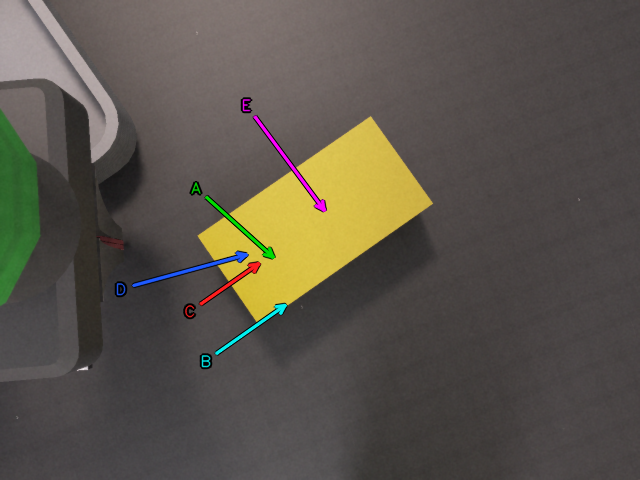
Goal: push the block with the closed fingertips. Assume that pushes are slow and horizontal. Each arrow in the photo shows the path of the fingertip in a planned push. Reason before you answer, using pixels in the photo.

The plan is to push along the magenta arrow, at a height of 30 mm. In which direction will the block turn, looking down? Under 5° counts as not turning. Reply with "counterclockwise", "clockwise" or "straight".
Center of mass: [315, 223]
Path: [255, 117] to [324, 209]
Looking along the push, its line passes 7 mm left of the center of mass.
Pushing on the left turns it clockwise.
Answer: clockwise
